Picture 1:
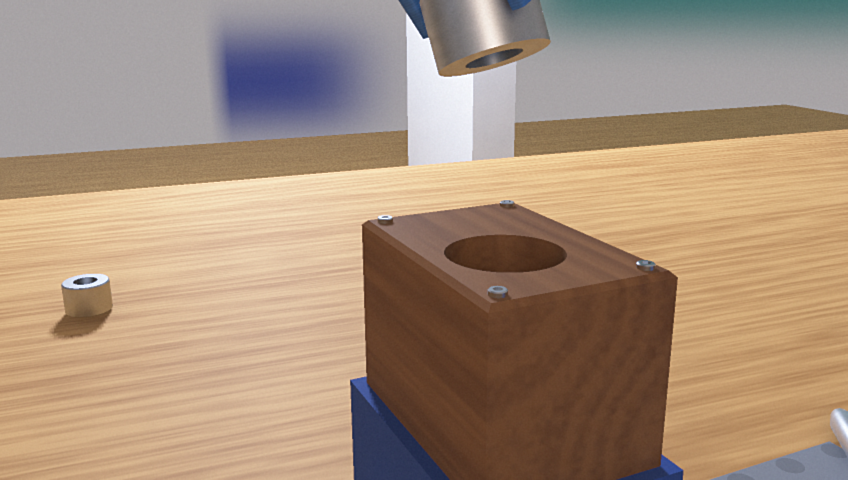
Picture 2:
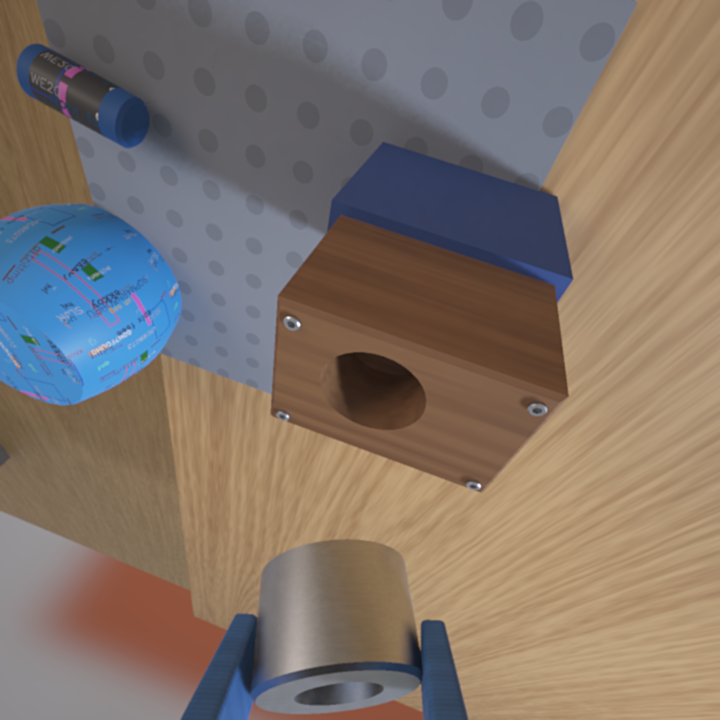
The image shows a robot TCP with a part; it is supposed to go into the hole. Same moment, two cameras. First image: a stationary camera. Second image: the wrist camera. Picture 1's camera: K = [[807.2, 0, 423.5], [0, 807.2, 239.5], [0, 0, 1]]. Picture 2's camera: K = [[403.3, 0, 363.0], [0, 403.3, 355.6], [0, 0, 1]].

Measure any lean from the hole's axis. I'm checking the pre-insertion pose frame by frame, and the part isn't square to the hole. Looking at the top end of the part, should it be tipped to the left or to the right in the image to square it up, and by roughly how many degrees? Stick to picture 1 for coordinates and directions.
To the right, about 16°
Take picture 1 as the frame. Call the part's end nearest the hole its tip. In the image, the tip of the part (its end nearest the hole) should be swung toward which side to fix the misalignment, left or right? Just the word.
left
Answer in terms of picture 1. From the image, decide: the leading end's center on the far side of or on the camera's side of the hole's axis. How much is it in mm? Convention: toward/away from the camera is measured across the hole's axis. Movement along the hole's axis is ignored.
3.9 mm to the far side
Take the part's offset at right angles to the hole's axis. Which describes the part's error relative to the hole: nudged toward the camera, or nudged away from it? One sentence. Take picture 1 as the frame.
It's nudged away from the camera.
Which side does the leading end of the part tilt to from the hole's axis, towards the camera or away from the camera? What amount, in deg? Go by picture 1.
15° towards
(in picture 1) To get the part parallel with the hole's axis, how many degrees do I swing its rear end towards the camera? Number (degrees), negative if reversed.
15
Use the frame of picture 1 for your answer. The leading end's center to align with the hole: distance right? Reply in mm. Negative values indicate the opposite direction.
3.8
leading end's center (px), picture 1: (494, 58)
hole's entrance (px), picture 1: (505, 252)
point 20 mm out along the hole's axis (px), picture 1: (506, 178)
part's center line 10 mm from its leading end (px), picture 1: (483, 19)
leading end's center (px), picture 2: (334, 573)
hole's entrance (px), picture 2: (371, 394)
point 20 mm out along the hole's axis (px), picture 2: (351, 449)
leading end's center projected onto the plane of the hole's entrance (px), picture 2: (389, 397)
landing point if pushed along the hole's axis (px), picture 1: (490, 247)
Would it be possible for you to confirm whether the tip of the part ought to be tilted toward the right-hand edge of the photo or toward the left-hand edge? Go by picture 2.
It ought to be tilted toward the right-hand edge.
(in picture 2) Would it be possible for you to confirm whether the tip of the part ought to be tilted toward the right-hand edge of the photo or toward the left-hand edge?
It ought to be tilted toward the right-hand edge.
